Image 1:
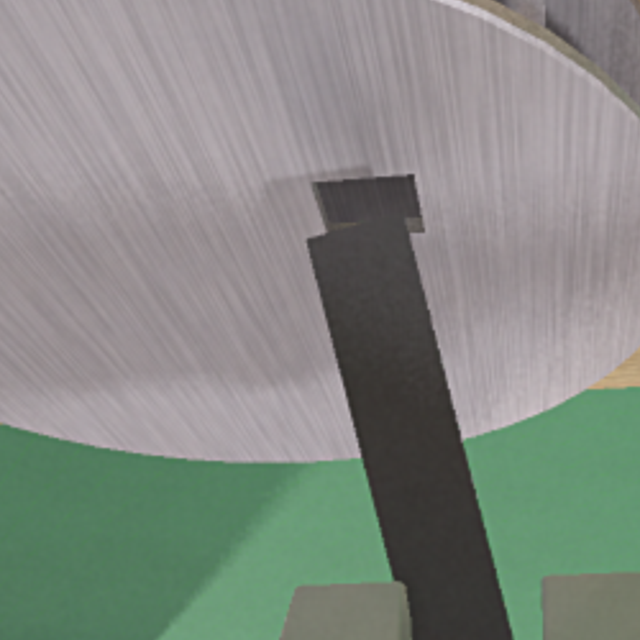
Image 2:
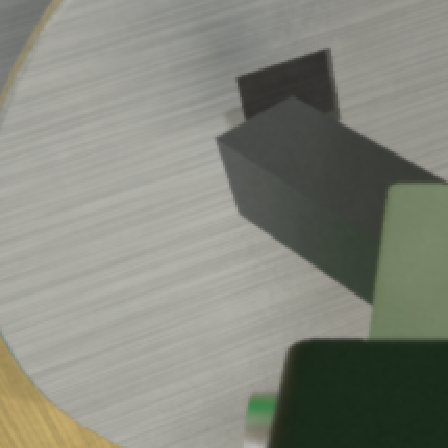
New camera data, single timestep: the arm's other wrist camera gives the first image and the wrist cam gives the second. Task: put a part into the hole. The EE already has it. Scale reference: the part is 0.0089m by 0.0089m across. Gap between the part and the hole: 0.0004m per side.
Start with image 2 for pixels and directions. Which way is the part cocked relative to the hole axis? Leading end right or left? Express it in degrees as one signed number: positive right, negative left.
-19
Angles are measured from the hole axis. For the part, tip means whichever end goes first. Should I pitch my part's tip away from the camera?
No.
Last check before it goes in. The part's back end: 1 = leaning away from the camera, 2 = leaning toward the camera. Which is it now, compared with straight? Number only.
2
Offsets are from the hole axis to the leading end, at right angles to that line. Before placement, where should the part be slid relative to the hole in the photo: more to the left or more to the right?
It should be slid more to the right.
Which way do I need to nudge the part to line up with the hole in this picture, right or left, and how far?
Right, 4.7 mm
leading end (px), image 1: (360, 239)
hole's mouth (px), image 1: (369, 208)
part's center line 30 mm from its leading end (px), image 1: (442, 557)
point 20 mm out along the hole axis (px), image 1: (369, 398)
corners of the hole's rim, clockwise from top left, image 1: (309, 182), (414, 174), (425, 232), (329, 239)
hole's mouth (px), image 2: (290, 99)
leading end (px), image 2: (265, 155)
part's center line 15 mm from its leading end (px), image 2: (358, 213)
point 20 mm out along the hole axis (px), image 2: (365, 230)
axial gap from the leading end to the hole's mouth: 6.3 mm
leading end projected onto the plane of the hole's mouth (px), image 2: (244, 115)
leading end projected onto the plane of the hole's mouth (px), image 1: (360, 178)
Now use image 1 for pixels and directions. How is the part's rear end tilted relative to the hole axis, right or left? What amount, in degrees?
right, 14°
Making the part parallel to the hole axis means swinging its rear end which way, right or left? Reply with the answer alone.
left
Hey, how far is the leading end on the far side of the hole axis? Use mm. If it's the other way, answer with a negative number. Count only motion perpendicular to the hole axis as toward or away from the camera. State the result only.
-4.8
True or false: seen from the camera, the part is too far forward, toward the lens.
True
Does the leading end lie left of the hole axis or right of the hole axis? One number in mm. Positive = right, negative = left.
-0.9
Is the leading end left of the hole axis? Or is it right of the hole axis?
left
